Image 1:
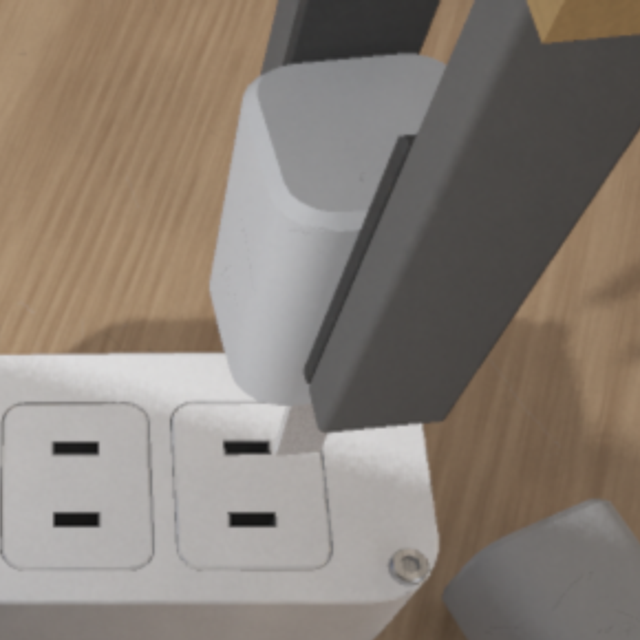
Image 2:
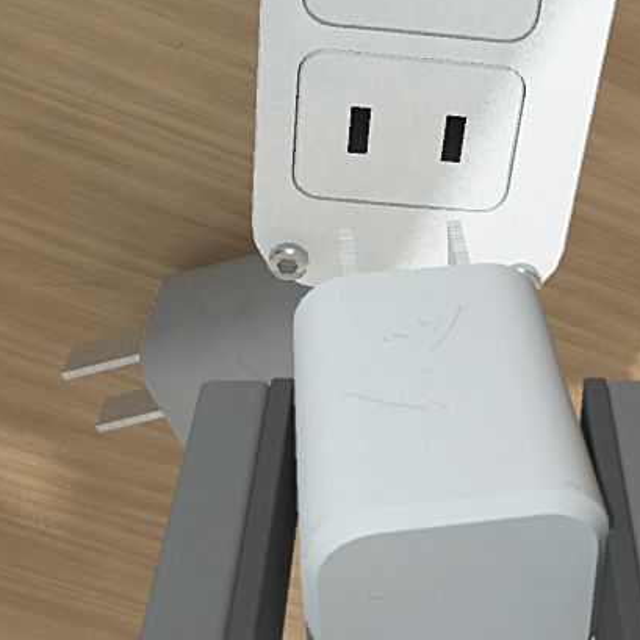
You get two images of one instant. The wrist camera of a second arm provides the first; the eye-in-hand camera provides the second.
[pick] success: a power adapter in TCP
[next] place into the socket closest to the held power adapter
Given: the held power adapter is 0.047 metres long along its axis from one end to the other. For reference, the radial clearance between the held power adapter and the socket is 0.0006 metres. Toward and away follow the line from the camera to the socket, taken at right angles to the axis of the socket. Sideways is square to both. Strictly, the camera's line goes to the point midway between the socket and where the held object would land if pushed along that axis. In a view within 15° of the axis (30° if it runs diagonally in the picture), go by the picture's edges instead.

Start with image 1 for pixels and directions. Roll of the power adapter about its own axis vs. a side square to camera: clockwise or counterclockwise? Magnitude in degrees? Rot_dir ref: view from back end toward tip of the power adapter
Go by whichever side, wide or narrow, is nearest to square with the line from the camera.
Counterclockwise, 26 degrees
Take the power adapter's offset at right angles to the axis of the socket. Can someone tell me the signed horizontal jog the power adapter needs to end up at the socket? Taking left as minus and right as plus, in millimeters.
-1.3 mm
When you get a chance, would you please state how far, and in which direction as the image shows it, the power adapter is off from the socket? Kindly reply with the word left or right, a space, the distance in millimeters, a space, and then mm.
right 1.3 mm
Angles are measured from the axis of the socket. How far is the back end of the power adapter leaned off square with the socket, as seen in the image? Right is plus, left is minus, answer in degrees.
-3°
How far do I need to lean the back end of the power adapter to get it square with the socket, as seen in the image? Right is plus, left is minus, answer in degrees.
3°
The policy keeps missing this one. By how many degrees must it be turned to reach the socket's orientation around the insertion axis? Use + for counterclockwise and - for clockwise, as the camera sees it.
-6°
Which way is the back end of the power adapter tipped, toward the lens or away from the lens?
Away from the lens
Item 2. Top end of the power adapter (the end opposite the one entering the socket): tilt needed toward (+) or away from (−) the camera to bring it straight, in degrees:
7°
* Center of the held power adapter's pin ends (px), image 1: (286, 414)
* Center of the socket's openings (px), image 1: (249, 483)
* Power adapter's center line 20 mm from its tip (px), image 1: (317, 314)
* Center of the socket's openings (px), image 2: (406, 134)
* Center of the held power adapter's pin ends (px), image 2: (400, 243)
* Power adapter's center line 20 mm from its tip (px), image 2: (420, 367)
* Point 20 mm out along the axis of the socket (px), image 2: (402, 228)
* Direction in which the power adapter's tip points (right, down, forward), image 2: [-0.13, -0.49, 0.86]
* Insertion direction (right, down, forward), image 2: [0.00, -0.48, 0.88]
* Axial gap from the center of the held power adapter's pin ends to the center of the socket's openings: 21.1 mm
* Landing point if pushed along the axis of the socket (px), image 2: (404, 143)
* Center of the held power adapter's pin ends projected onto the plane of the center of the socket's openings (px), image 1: (258, 483)
